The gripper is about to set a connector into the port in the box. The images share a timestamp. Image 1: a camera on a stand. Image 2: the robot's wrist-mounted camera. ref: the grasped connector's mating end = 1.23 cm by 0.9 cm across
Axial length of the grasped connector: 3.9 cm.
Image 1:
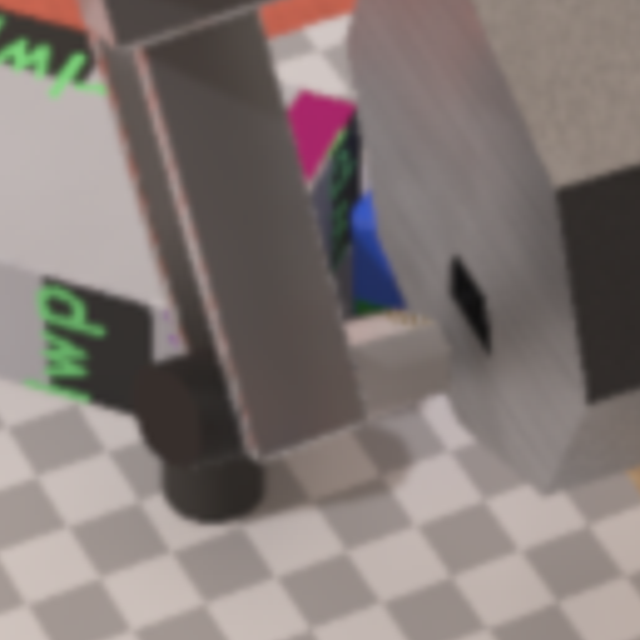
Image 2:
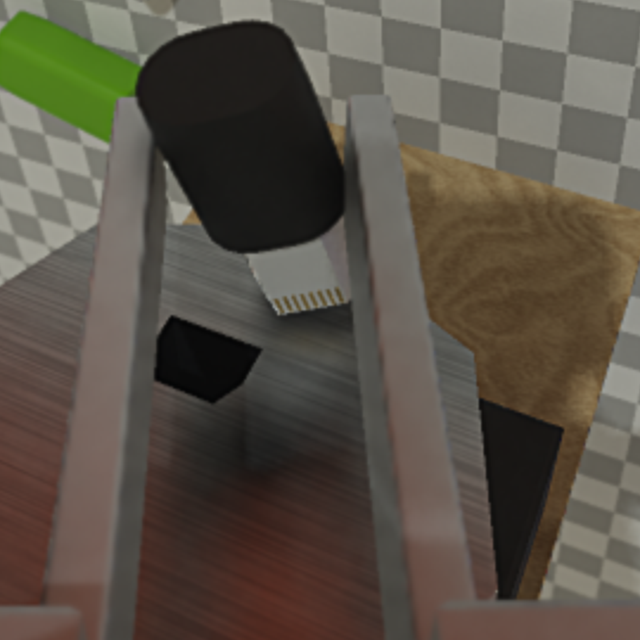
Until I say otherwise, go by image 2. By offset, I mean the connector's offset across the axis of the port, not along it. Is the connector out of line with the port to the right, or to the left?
right
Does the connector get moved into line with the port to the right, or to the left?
left
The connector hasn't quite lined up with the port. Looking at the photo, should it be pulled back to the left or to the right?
It should be pulled back to the left.
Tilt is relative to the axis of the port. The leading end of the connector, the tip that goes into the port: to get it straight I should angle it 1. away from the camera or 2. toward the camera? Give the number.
2
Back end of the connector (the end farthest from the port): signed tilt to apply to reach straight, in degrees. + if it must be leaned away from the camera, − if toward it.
6.3°
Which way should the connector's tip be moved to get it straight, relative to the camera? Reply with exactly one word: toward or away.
toward
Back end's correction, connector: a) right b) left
a
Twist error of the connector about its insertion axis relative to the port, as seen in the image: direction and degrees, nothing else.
counterclockwise 26.5°
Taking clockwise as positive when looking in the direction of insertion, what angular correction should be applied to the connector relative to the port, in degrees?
26.5°
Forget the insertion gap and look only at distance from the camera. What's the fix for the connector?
Move it toward the camera.
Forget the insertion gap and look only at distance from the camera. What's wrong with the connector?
Too far from the camera.
